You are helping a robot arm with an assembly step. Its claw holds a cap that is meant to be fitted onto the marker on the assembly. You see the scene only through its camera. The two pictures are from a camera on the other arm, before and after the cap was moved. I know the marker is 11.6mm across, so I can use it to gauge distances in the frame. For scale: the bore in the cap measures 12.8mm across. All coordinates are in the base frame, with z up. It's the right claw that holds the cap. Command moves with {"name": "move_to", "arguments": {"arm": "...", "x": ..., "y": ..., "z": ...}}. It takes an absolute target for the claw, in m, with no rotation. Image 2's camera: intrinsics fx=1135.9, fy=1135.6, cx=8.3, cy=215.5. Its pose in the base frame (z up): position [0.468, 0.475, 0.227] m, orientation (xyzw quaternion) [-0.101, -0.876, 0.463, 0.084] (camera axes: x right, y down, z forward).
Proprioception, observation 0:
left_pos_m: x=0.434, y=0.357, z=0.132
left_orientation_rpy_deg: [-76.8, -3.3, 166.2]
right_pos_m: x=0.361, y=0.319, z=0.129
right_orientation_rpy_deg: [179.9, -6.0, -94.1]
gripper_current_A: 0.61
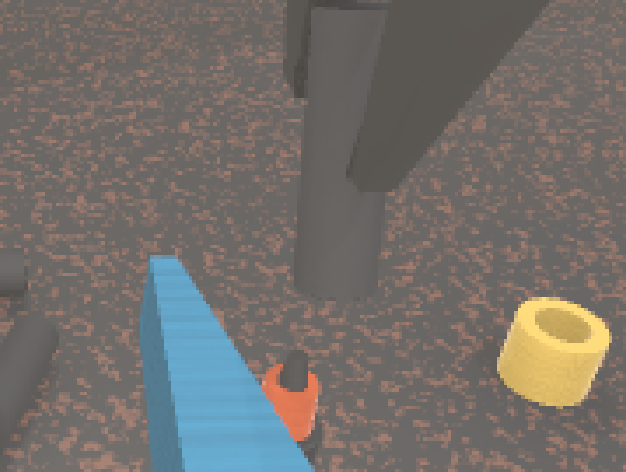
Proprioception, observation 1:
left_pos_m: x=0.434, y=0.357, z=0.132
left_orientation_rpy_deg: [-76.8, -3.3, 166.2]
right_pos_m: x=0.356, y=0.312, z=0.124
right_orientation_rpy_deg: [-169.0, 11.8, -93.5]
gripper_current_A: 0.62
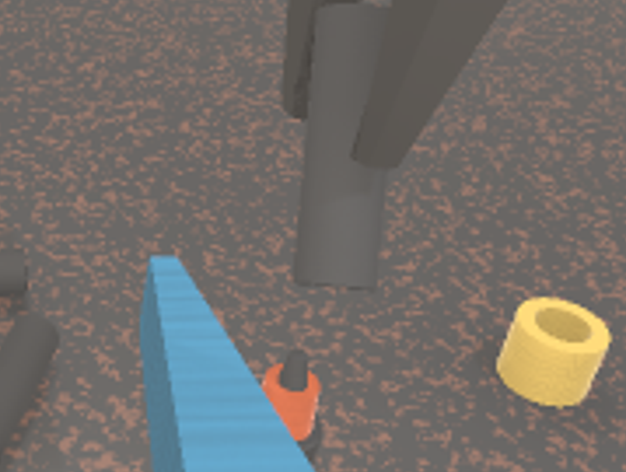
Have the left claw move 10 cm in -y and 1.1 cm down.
{"name": "move_to", "arguments": {"arm": "left", "x": 0.434, "y": 0.257, "z": 0.121}}
